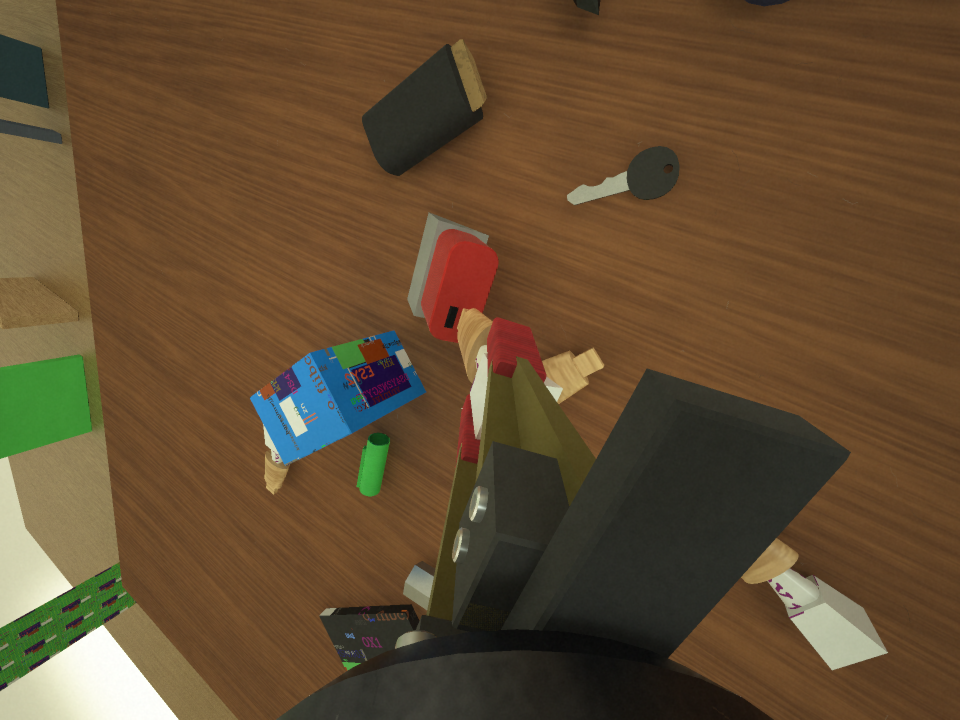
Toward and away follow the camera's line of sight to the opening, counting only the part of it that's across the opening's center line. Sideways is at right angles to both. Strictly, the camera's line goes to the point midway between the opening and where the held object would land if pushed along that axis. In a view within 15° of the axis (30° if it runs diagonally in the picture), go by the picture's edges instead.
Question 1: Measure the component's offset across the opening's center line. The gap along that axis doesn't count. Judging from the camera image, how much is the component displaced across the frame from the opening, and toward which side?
5.3 mm toward the right
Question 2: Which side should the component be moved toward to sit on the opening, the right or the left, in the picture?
left
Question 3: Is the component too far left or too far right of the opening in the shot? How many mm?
Right, 5.3 mm
